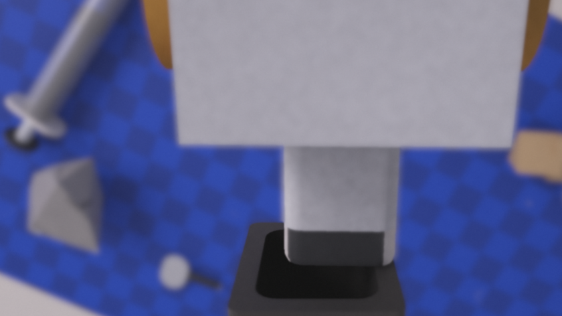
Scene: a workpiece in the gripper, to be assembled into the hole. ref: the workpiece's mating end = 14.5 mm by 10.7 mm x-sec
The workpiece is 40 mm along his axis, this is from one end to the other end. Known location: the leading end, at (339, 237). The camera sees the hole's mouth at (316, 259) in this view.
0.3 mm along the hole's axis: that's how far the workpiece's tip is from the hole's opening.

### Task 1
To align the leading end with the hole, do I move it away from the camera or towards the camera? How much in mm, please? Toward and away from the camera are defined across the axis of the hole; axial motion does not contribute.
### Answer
4.6 mm towards
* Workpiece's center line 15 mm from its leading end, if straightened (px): (341, 96)
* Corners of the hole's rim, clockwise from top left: (266, 229), (366, 229), (381, 298), (252, 298)
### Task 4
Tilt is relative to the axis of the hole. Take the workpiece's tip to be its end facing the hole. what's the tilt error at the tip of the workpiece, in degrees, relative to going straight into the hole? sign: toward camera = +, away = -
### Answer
+2°
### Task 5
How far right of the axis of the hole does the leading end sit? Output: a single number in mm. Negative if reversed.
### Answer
+2.3
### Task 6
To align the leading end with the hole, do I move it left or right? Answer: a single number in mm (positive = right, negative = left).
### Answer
-2.3
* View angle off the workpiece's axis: 67°
